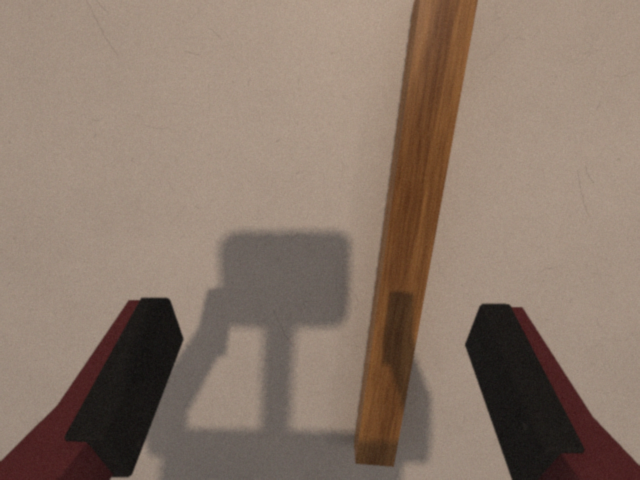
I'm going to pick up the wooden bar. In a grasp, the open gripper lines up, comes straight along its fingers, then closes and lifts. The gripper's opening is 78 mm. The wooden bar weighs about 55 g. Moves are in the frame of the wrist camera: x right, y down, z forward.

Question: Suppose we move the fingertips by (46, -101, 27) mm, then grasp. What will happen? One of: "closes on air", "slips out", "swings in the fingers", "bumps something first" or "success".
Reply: closes on air

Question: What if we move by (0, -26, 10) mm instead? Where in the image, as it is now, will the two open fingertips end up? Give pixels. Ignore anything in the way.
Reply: (190, 225) and (457, 229)

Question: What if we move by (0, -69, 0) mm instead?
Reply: (178, 61) and (471, 63)

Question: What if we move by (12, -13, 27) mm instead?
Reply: (243, 263) and (474, 267)

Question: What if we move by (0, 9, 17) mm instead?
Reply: (198, 336) and (449, 341)
